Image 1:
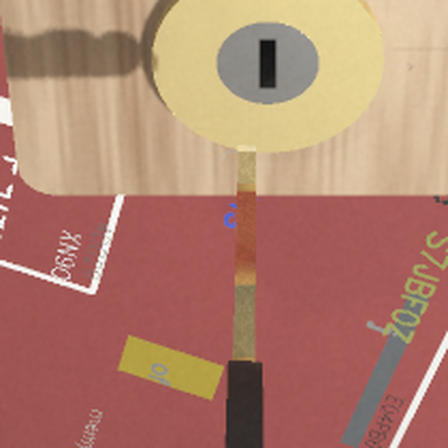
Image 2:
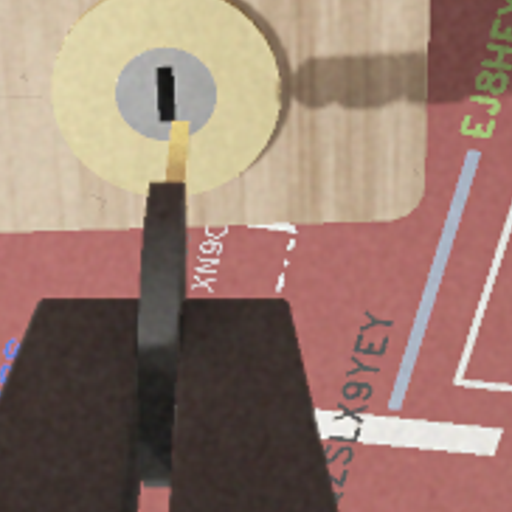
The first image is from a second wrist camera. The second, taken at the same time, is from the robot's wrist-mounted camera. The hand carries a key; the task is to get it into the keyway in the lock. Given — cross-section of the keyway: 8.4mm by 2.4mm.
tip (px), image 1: [246, 152]
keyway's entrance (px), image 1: [267, 63]
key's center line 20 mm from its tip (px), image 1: [244, 306]
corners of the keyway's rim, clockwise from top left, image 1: [259, 38], [276, 38], [276, 87], [259, 87]
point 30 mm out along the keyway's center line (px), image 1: [269, 254]
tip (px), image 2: [181, 142]
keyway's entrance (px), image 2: [166, 94]
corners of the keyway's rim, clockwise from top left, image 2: [155, 66], [173, 66], [176, 121], [158, 122]
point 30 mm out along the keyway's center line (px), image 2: [153, 199]
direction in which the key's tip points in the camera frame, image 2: [0.00, -0.27, 0.96]
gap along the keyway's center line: 0.0155 m
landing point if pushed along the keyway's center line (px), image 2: [185, 93]
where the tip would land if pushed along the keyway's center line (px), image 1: [248, 64]

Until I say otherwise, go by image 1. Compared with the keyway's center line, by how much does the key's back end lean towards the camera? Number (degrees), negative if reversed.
-2

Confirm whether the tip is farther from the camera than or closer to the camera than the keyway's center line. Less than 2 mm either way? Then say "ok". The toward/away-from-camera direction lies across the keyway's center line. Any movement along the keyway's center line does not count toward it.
ok
